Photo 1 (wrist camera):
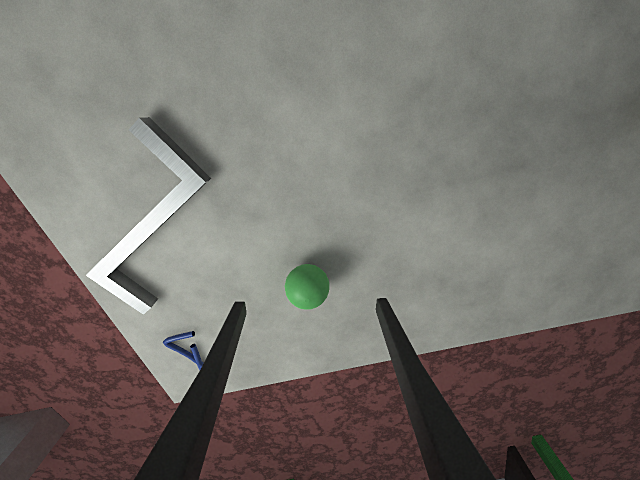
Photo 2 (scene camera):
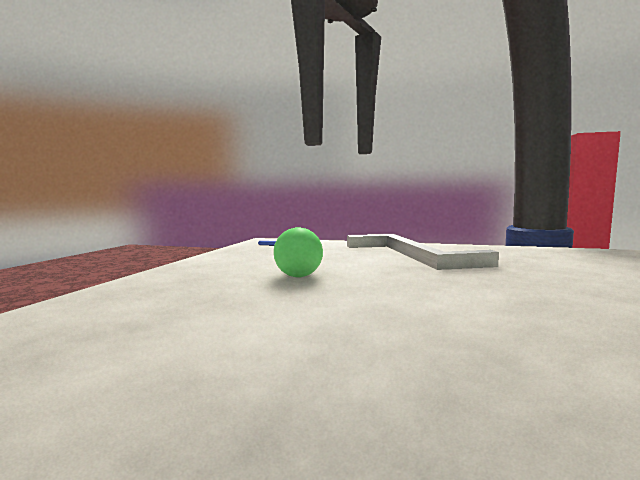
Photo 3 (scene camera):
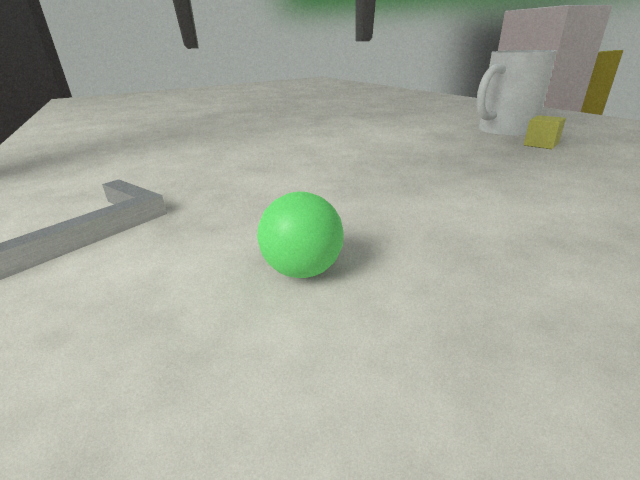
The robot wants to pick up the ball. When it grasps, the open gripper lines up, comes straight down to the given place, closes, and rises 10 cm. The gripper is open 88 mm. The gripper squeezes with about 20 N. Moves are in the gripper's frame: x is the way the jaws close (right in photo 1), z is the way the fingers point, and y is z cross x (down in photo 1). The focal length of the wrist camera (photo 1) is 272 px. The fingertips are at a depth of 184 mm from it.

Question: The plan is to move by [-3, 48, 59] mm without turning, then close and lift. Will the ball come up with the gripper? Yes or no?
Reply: No

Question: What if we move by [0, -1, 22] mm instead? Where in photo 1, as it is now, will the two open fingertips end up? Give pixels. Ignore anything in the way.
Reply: [251, 286] and [369, 284]

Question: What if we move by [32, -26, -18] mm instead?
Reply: [290, 291] and [441, 287]

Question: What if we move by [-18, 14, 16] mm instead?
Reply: [228, 307] and [346, 305]

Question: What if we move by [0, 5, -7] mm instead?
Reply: [244, 320] and [377, 317]

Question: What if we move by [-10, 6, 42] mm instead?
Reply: [245, 279] and [352, 277]

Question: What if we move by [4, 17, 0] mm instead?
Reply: [254, 326] and [379, 323]

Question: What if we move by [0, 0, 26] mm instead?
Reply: [252, 284] and [368, 282]

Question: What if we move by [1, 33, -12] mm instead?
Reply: [248, 357] and [376, 353]
